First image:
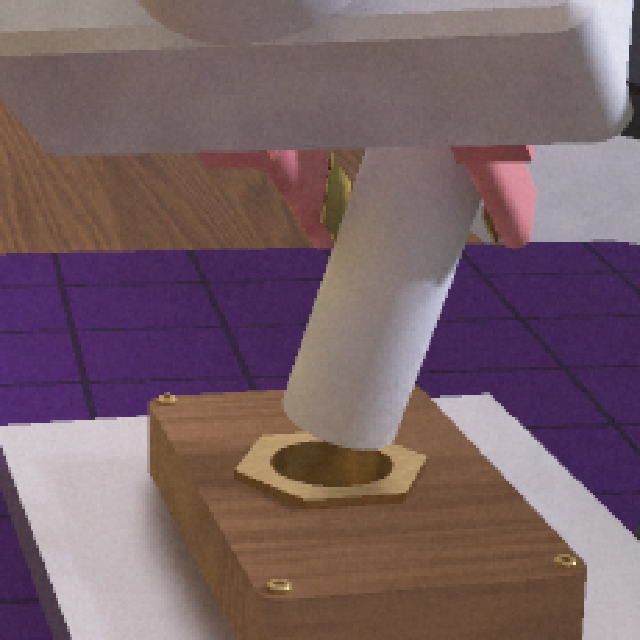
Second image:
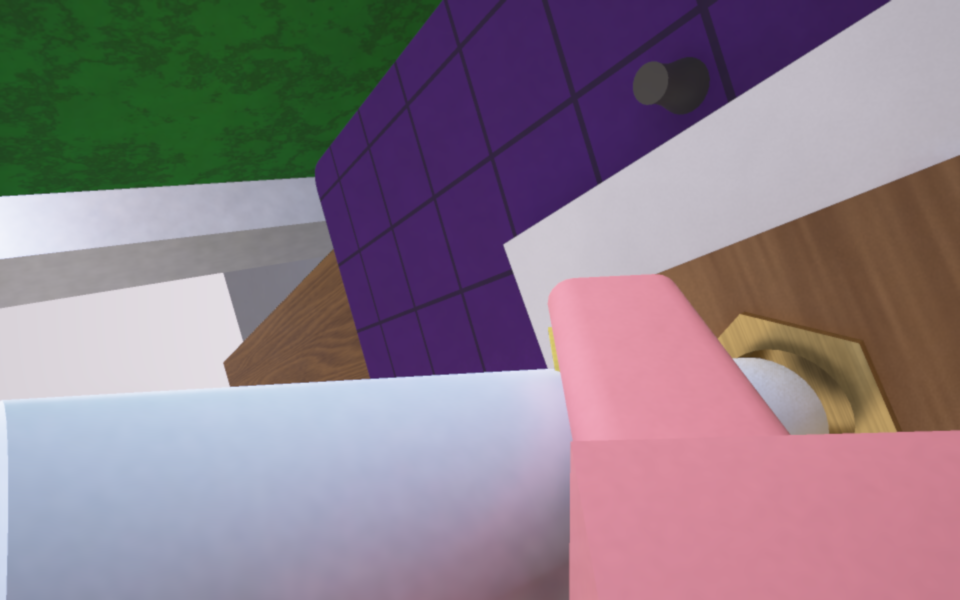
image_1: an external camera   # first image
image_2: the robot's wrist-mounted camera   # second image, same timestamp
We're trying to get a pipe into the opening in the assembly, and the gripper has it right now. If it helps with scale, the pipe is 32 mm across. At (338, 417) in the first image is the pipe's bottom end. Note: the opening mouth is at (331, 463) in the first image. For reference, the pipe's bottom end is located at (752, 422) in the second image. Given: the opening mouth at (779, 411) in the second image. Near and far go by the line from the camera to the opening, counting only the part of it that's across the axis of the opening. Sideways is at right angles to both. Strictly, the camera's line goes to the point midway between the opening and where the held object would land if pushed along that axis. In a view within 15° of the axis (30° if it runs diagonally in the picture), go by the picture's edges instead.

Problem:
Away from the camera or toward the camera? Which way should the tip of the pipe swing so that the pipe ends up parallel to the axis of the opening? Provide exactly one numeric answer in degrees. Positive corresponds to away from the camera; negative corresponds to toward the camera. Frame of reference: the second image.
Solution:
-15.7

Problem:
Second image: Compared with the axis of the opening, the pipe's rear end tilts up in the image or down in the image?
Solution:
Up

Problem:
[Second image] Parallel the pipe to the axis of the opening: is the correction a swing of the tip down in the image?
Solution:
No

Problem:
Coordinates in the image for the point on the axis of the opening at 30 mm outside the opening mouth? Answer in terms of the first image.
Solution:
(335, 358)

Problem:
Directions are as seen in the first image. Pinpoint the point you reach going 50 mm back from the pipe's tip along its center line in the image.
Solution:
(395, 255)

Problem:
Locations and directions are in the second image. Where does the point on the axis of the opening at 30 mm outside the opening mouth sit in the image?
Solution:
(723, 455)

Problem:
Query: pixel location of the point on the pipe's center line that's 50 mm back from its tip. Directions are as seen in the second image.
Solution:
(660, 452)

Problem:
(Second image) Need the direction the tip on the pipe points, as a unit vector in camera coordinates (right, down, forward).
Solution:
[0.71, 0.06, 0.70]

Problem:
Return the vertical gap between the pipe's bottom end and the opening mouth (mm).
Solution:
12.9 mm

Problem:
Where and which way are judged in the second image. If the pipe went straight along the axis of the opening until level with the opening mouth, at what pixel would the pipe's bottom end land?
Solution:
(775, 405)

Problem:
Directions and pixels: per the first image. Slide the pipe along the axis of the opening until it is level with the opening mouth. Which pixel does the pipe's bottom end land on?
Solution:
(337, 462)

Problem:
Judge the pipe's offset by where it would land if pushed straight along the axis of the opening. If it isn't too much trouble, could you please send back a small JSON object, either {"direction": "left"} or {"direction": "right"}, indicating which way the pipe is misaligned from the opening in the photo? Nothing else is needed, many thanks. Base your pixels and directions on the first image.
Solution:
{"direction": "right"}
